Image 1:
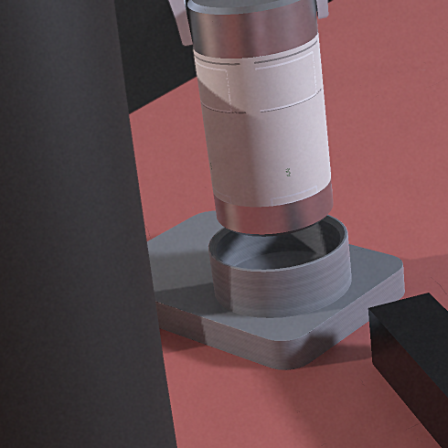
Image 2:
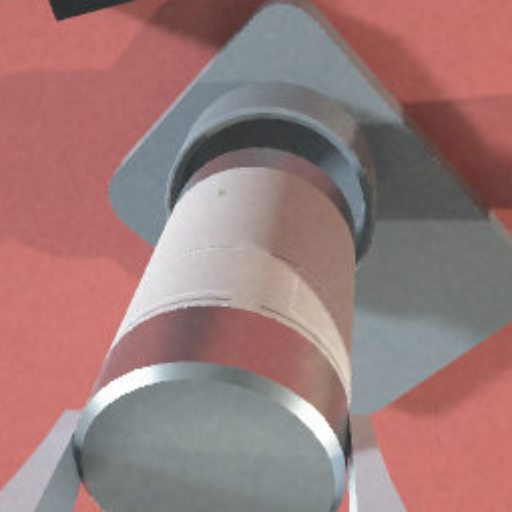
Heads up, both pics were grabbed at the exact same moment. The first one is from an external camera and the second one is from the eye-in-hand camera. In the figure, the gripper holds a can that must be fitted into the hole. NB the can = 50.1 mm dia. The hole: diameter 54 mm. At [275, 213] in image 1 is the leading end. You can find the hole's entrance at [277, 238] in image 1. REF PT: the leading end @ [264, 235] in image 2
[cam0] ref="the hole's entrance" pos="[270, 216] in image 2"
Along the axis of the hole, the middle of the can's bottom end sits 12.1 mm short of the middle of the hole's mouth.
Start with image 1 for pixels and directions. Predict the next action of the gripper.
It's lined up and straight, so slide it straight in.
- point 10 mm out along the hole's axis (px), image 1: [275, 217]
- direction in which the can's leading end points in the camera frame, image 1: [0.14, 0.86, 0.49]
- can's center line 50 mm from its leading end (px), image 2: [240, 338]
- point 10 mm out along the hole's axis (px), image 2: [266, 232]
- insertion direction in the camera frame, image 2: [0.08, -0.64, 0.76]
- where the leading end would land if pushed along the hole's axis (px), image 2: [269, 215]
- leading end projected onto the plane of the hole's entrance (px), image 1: [277, 238]
